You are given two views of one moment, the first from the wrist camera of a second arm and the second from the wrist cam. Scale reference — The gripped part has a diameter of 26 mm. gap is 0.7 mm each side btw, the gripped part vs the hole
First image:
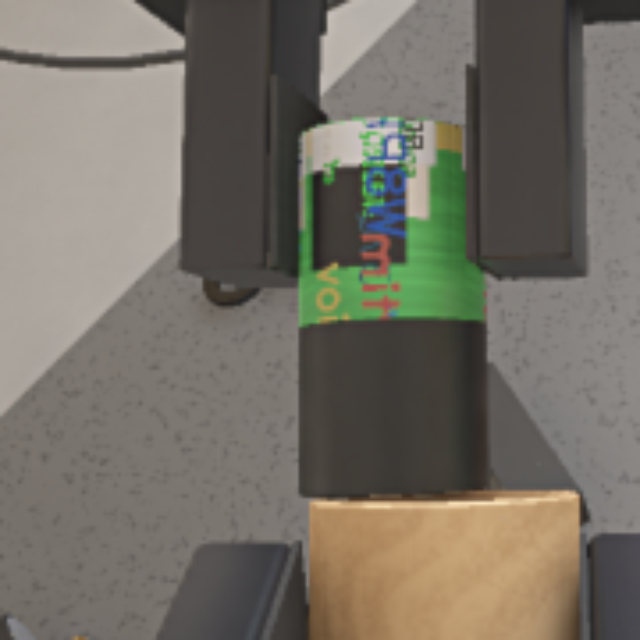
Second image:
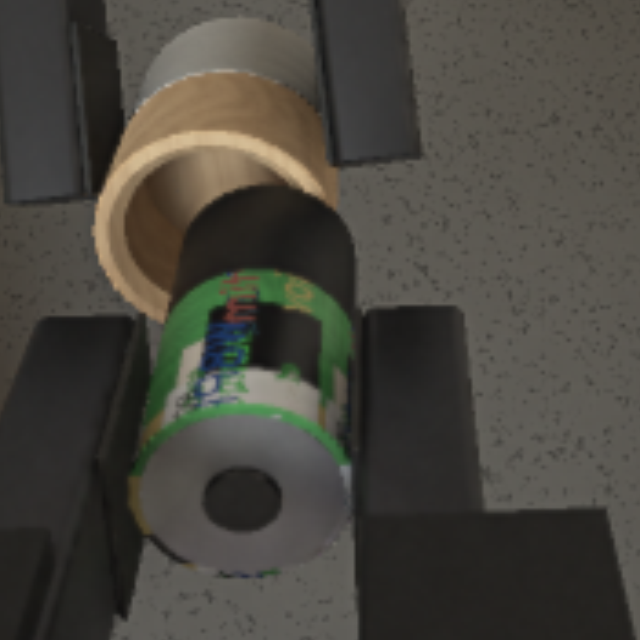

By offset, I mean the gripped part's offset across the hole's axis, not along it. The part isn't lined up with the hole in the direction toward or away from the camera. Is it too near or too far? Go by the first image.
Too far

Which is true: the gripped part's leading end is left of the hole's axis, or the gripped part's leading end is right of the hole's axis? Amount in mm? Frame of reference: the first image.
left, 6.8 mm

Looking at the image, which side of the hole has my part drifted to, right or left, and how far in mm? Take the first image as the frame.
Left, 6.8 mm
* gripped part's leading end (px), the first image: x=396, y=493
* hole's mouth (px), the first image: x=446, y=496
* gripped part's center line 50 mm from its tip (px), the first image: x=392, y=138
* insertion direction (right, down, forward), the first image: [0.02, 0.99, -0.15]
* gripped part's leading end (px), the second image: x=268, y=258
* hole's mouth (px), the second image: x=215, y=238
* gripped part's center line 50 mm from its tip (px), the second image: x=242, y=496
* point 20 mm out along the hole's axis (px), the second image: x=198, y=317
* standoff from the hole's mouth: 0.3 mm
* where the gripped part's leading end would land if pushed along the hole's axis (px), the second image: x=269, y=257
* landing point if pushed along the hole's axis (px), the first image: x=396, y=495
